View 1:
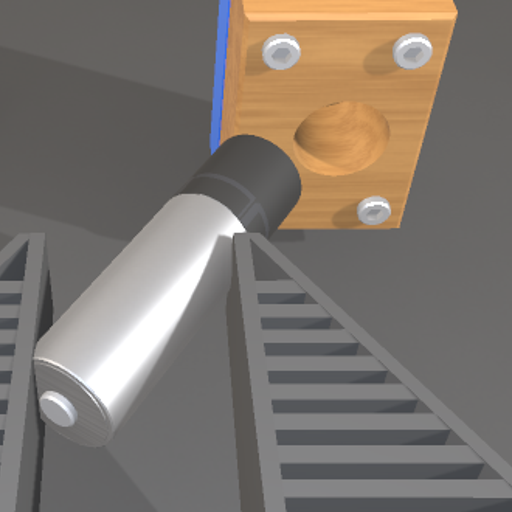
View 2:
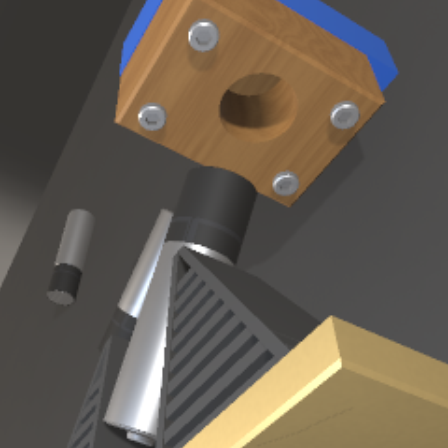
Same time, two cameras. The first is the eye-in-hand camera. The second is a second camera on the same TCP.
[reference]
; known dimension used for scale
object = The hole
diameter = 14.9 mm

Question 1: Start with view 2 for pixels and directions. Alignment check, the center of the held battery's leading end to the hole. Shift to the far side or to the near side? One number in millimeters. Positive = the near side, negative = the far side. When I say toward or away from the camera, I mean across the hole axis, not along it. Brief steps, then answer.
View 2: tip at (222, 183), hole at (258, 109)
View 1: tip at (258, 174), hole at (341, 140)
Let g be the gap along the axis, d the offset away from view 2's camera, and s the offset to the right in view 2
s ≈ -8.3 mm
In view 2 it looks 12.6 mm out along the axis: 0.52 g + 0.85 d + 0.05 s = 12.6
In view 1 it looks -12.8 mm across the axis (right is positive): -0.94 d + 0.35 s = -12.8
Solving: g = 7.8 mm, d = 10.5 mm
Final answer: +10.5
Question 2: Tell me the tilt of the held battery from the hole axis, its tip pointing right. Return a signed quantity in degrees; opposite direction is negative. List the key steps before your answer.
Tip at (222, 183)
50 mm back along its center line: (141, 434)
If it were straight, that would be at (236, 398)
The difference has a component of 112.5 px left
At about 6.27 px/mm, that's 112.5 / 6.27 = 17.9 mm
Its tail end leans asin(17.9 / 50) = 21° that way, so its tip points right
Final answer: +21
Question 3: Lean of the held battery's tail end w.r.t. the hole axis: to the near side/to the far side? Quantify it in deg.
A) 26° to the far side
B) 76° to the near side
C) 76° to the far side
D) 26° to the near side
A
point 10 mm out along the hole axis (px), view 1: (351, 183)
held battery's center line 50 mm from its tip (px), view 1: (61, 405)
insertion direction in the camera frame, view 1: [0.01, -0.71, 0.71]
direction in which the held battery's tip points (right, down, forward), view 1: [0.55, -0.58, 0.61]
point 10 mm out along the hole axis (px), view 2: (262, 138)
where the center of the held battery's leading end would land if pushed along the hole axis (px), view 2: (220, 160)
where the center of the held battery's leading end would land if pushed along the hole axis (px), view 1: (254, 141)
